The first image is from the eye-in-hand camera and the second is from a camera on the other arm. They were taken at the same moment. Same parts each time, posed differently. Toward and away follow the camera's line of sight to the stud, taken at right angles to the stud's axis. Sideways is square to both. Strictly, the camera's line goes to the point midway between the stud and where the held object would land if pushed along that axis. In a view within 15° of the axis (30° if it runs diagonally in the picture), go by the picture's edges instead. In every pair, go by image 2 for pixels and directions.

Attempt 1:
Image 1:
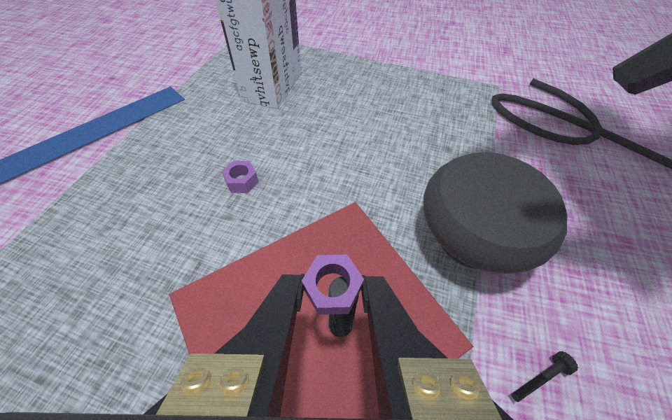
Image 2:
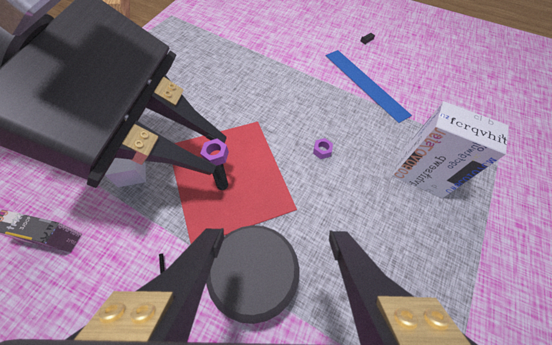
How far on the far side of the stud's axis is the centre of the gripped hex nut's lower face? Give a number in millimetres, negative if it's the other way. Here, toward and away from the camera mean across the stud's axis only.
3.8

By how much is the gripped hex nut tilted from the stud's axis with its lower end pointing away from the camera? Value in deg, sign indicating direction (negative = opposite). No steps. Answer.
-2.6

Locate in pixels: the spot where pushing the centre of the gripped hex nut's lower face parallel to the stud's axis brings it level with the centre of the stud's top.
(216, 156)

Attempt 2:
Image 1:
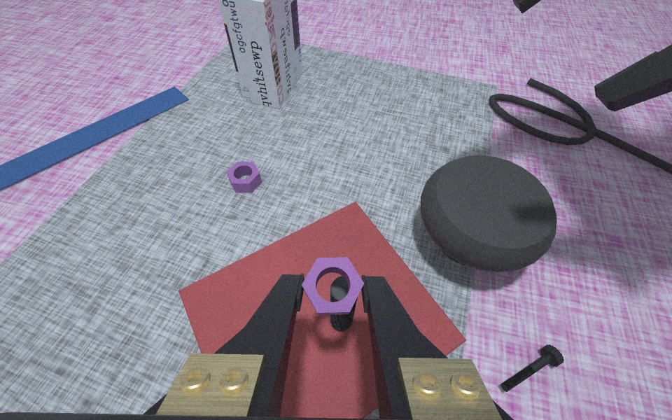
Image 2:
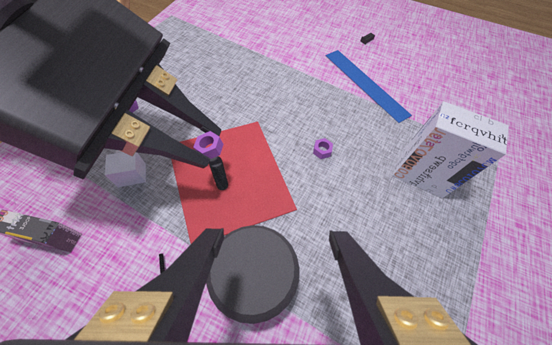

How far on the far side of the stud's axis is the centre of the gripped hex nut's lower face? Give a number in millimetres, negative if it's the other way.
6.1

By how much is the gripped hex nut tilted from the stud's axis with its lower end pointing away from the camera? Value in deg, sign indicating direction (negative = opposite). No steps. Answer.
-5.9

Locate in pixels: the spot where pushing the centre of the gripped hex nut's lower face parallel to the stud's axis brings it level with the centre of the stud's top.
(213, 155)

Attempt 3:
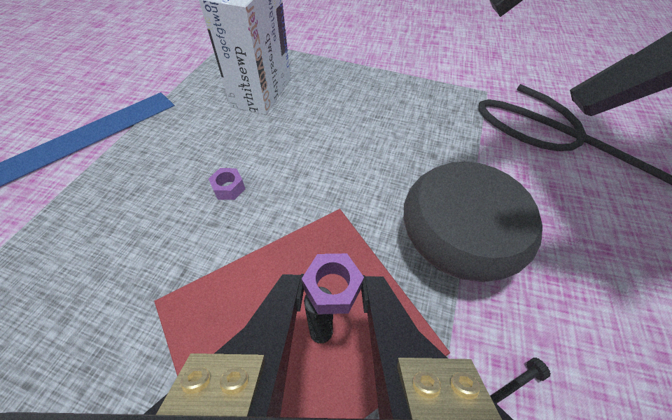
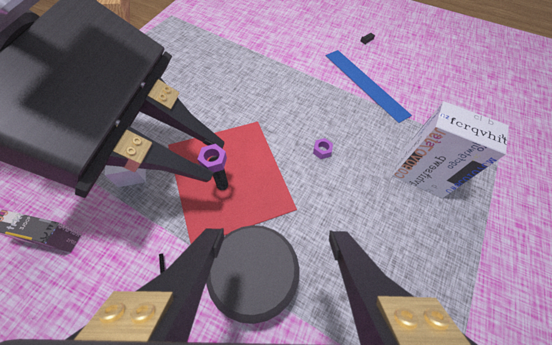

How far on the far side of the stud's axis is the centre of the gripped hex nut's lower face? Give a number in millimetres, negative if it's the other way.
-5.5

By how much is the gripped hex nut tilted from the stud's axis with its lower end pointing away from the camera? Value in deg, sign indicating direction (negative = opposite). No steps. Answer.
0.0

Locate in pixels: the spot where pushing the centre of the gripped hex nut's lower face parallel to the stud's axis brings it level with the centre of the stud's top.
(215, 166)

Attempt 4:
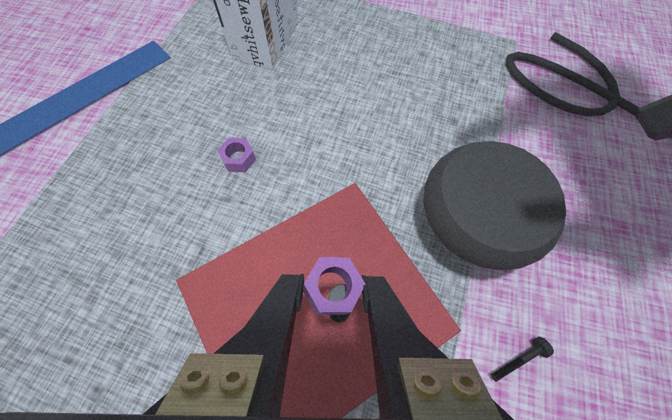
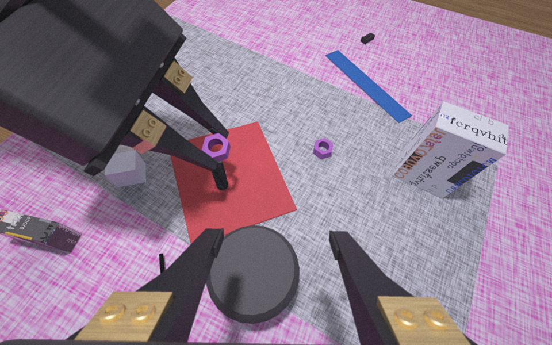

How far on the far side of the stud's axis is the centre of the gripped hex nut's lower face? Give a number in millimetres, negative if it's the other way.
3.1

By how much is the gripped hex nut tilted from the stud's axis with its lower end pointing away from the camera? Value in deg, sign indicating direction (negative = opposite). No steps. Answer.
7.1

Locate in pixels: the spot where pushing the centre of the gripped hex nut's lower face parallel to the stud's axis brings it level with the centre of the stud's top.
(219, 156)

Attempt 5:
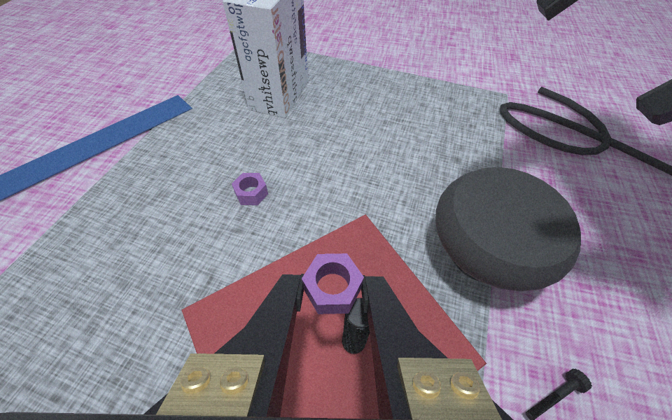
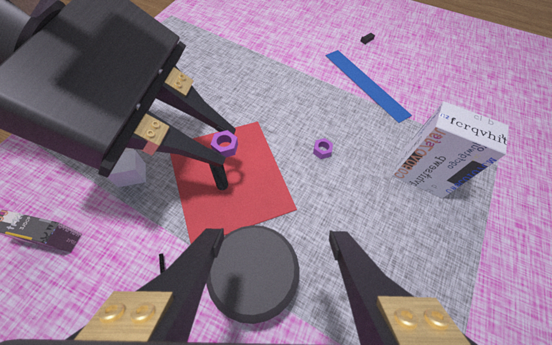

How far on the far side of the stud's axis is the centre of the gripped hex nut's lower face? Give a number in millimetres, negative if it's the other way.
6.4

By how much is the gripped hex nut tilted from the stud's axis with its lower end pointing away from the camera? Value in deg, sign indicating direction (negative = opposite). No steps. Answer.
0.0

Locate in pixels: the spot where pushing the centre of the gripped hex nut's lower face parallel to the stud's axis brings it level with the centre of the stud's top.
(226, 152)
